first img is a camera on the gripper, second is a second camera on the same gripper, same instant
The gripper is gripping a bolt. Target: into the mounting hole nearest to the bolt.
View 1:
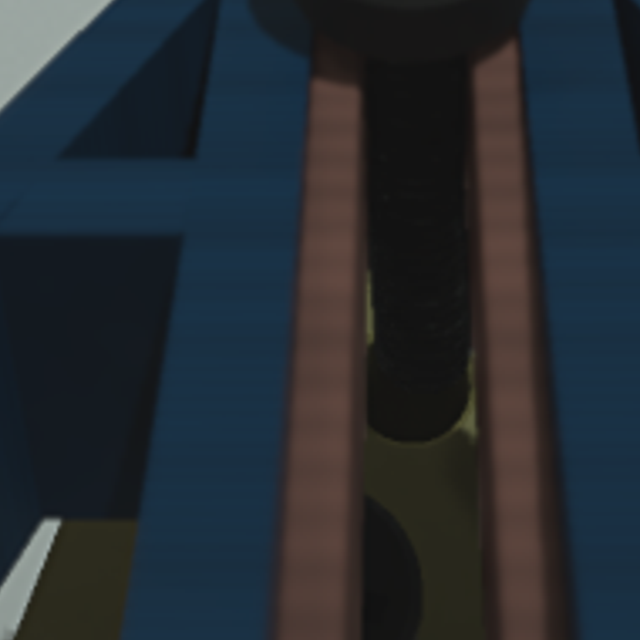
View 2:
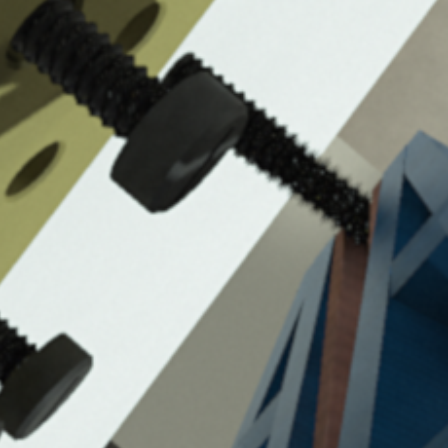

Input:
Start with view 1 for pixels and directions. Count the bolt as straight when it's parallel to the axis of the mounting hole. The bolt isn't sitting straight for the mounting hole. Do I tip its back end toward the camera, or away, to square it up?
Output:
Toward
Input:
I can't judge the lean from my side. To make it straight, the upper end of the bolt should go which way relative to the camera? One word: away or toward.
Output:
toward
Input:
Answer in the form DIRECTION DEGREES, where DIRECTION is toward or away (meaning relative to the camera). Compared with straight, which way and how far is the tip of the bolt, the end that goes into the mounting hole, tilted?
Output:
toward 2.8
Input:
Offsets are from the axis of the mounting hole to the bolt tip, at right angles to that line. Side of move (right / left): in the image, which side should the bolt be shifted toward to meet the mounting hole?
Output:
Left
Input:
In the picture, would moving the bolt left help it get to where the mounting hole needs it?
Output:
Yes
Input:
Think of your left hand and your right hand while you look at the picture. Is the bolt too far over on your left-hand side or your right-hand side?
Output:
It's too far over on the right-hand side.
